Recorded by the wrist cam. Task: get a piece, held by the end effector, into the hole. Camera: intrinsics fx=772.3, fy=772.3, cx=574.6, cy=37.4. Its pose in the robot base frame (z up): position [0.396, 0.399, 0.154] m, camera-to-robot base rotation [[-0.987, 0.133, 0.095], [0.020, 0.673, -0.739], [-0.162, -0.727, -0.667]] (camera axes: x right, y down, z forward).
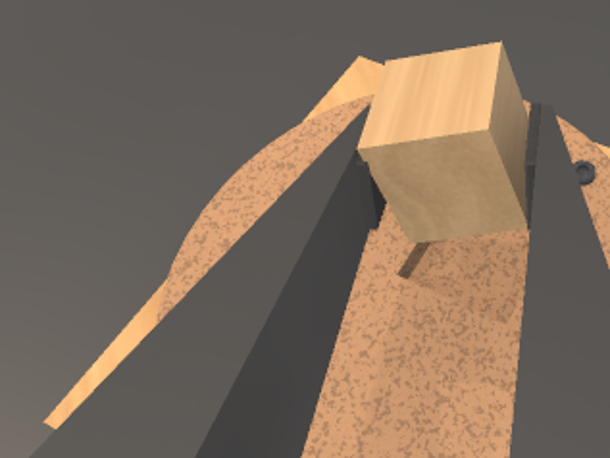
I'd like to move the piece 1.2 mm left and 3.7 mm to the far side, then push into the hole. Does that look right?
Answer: No. That move goes the wrong way. Tilt the piece's back end 10° right and 12° to the near side, pivoting on its leading end. Twist it 24° clockwise, as seen from its back end. Move the piece 1.2 mm left and 3.7 mm to the near side. Then slide it straight in.

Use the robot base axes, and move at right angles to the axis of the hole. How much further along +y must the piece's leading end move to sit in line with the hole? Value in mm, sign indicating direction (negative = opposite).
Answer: 3.9

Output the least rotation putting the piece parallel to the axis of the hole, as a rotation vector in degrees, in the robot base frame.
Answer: [-9, -13, -1]

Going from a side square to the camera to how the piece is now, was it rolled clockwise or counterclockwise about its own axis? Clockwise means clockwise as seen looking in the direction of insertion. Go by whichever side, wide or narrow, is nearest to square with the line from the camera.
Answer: Clockwise

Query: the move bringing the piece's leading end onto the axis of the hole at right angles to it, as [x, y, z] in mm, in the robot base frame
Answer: [0.4, 3.9, -0.2]

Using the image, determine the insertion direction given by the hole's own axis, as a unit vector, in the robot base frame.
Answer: [0.16, -0.08, -0.98]

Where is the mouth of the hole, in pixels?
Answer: [480, 246]

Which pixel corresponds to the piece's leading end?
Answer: [476, 188]

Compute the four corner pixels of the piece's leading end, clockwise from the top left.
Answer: [430, 153], [536, 138], [529, 228], [410, 244]

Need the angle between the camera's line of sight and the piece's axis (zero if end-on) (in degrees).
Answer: 46

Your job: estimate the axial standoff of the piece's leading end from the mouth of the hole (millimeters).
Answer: 16.3

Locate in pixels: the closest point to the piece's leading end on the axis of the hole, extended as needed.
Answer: [473, 205]

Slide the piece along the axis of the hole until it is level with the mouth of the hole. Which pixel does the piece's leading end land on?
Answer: [483, 229]
